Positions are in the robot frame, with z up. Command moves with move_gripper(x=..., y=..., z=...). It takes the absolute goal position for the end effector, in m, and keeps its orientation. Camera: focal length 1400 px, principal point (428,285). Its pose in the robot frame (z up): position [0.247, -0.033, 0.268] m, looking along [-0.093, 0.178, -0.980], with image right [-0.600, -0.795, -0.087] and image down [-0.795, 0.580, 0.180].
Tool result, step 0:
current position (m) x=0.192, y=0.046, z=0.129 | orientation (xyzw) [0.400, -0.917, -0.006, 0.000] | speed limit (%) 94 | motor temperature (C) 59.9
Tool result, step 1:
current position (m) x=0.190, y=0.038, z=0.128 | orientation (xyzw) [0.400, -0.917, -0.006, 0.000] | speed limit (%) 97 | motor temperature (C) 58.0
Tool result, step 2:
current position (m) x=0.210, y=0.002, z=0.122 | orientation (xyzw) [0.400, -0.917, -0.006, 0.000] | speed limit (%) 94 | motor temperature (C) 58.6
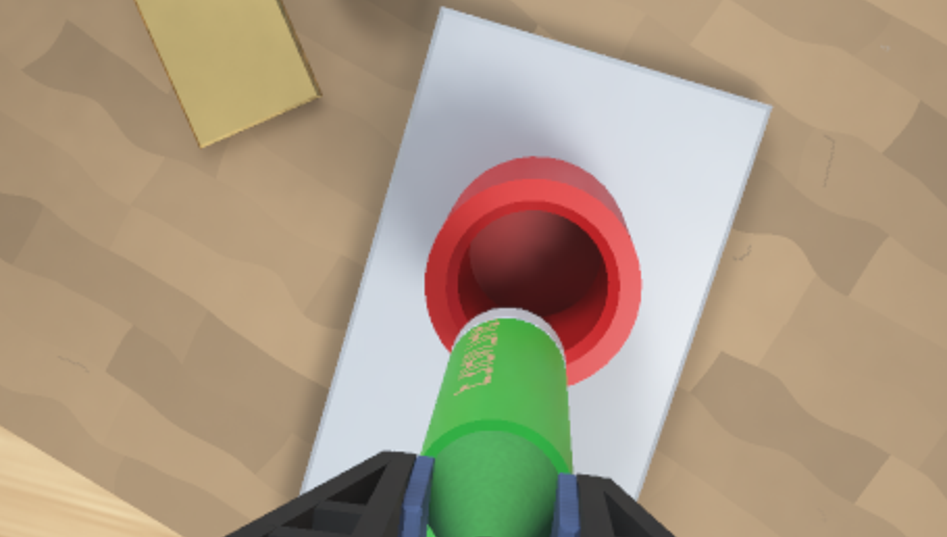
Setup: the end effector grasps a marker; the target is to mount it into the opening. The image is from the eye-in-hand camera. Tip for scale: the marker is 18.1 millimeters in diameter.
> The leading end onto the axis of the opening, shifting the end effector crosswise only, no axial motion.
move_gripper(x=0.215, y=-0.006, z=0.122)

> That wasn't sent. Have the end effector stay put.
move_gripper(x=0.210, y=0.002, z=0.122)

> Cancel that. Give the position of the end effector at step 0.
x=0.192, y=0.046, z=0.129
